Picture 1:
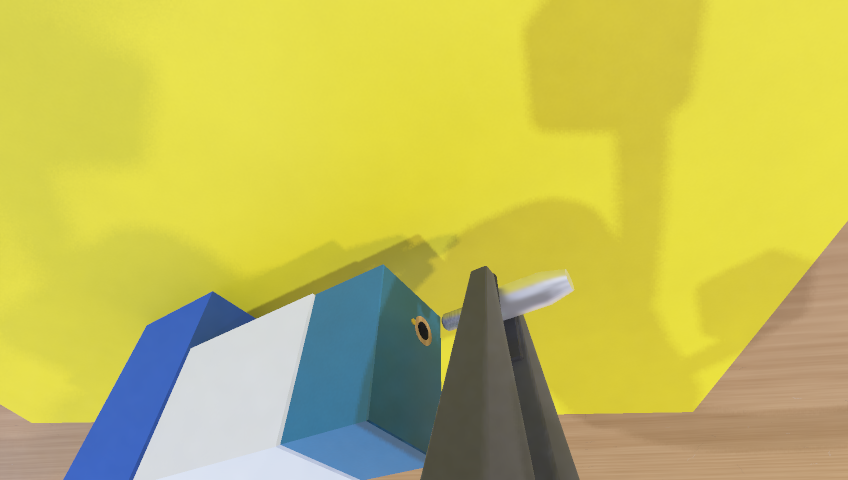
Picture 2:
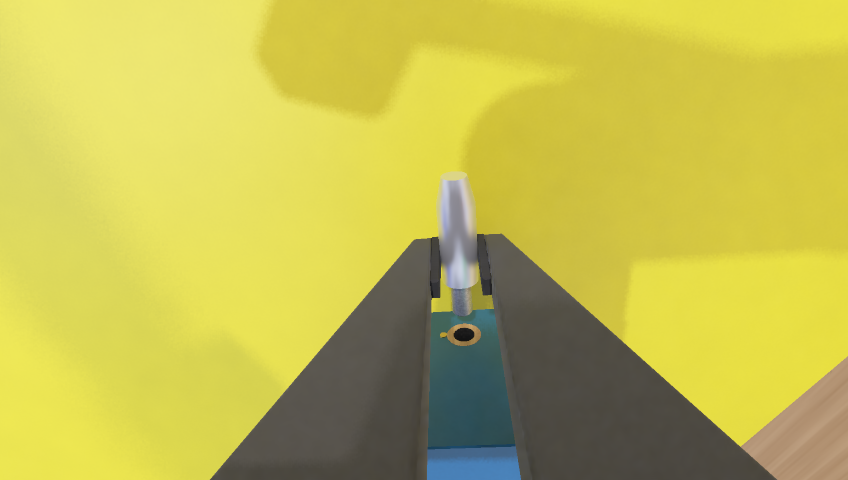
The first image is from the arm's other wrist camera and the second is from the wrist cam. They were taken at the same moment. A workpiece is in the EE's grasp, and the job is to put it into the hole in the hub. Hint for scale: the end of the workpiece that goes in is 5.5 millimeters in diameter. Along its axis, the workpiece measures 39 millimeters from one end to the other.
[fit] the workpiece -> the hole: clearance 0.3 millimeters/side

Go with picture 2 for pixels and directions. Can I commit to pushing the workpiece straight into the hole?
Yes. It's lined up and straight, so slide it straight in.
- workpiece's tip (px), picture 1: x=444, y=323
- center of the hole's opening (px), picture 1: x=423, y=330
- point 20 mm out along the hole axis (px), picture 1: x=479, y=310
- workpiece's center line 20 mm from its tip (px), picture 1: x=504, y=302
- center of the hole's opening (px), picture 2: x=464, y=334
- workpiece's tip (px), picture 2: x=462, y=312
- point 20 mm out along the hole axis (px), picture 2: x=459, y=274
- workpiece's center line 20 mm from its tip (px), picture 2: x=458, y=248
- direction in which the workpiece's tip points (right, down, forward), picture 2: [0.09, 0.88, 0.46]
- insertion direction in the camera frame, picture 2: [0.10, 0.88, 0.46]
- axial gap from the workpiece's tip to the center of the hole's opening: 7.8 mm
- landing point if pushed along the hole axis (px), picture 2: x=464, y=334
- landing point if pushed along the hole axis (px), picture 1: x=423, y=330
